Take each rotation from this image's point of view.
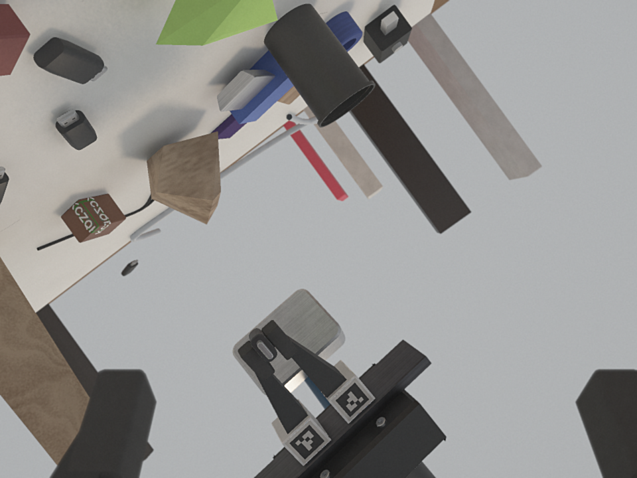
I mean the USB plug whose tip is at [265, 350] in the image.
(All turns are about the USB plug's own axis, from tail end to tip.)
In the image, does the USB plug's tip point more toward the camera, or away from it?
toward
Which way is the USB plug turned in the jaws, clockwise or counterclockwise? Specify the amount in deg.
0 deg
